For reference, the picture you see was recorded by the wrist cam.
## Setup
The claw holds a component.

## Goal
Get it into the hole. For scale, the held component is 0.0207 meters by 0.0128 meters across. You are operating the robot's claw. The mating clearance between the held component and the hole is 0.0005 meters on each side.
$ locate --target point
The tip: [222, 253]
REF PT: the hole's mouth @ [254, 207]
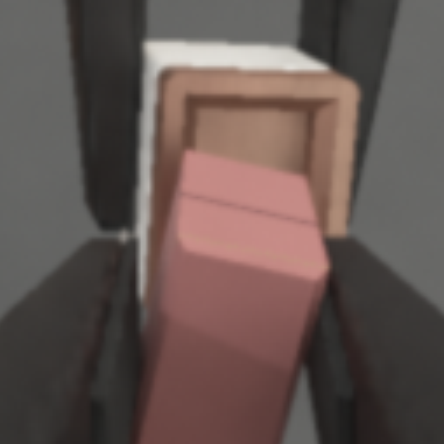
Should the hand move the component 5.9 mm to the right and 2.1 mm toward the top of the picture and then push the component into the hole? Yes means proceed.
No. Tilt the component's back end 11.4° to the right, pivoting on its tip. Twist it 9.4° anticlockwise, as seen from its back end. Then make that move, and slide it straight in.
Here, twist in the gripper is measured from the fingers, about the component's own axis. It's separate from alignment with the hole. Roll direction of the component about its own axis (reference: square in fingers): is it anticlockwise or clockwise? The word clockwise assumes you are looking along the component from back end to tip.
Clockwise
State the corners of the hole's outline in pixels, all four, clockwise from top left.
[201, 111], [320, 115], [305, 298], [189, 298]
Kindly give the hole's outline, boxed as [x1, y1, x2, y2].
[189, 111, 320, 298]
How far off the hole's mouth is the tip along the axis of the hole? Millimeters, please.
10.6 mm
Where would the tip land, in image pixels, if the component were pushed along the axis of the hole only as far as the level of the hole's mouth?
[203, 227]
